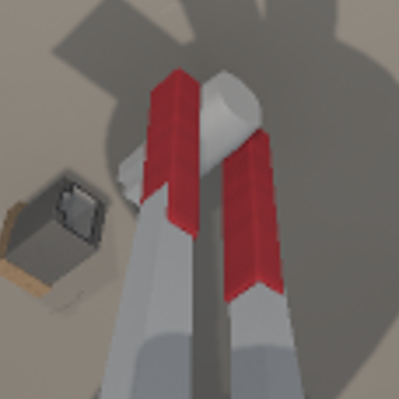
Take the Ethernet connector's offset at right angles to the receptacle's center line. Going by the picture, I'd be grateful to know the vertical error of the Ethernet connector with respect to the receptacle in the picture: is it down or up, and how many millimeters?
Down, 2.7 mm
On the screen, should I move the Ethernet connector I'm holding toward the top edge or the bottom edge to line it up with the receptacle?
top
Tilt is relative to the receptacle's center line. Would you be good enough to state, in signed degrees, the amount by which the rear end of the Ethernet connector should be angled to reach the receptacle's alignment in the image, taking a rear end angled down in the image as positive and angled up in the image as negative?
+3°
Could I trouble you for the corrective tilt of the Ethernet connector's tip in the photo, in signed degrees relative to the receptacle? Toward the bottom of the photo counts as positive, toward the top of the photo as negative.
-3°
